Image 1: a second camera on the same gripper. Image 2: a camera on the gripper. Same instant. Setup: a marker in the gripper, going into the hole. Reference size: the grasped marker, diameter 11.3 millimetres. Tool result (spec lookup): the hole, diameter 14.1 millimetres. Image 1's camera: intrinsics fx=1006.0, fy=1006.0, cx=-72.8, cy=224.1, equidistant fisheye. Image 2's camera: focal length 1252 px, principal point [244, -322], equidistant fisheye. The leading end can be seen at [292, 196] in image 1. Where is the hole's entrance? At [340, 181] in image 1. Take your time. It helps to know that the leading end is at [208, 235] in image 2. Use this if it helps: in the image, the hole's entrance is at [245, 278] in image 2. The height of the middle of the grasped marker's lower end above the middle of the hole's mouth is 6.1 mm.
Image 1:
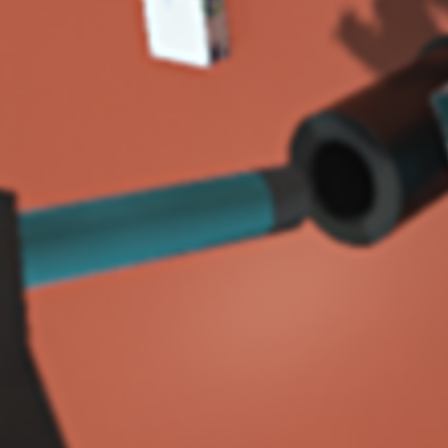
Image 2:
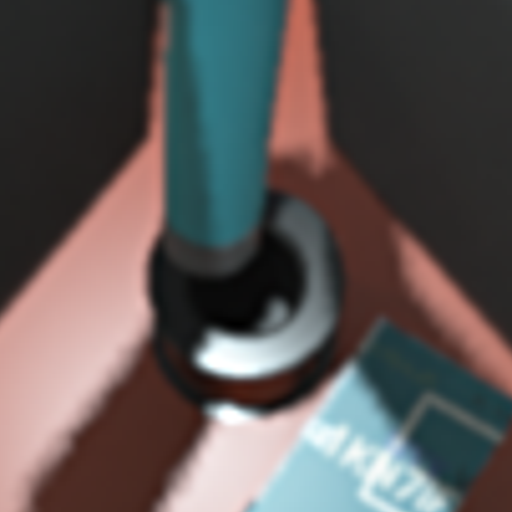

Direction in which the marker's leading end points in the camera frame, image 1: [0.94, -0.17, 0.30]
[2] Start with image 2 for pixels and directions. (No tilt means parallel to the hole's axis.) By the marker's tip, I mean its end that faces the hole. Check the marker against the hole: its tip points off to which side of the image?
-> Left
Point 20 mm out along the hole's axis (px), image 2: [246, 242]
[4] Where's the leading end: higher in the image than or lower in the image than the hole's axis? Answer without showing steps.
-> Higher
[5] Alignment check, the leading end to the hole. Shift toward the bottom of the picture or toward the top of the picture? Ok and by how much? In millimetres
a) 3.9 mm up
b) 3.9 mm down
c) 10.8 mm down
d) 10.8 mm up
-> b
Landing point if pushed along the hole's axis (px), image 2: [210, 246]
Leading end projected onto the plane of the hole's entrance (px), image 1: [315, 183]
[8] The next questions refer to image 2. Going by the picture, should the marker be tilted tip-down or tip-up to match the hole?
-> tip-up
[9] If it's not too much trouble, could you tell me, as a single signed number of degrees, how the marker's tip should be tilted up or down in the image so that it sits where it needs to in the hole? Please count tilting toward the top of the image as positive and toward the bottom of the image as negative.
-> +14°
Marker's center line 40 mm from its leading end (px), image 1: [83, 238]
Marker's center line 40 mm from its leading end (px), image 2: [224, 39]
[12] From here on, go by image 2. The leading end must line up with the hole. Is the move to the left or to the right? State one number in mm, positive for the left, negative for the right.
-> -4.3
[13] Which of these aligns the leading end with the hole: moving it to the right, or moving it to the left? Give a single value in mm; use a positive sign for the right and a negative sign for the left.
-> 4.3
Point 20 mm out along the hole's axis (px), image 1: [262, 226]
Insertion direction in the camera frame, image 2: [-0.01, 0.62, 0.79]
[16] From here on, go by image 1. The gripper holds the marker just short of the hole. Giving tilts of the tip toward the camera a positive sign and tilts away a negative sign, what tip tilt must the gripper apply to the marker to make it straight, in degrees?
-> -3°
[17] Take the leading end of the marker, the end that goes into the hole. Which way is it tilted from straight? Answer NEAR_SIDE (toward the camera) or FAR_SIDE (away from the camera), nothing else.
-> NEAR_SIDE
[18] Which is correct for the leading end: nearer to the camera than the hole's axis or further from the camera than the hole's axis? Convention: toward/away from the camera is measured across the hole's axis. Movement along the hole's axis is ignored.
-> Further
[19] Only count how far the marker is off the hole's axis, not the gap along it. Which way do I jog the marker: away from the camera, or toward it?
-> toward
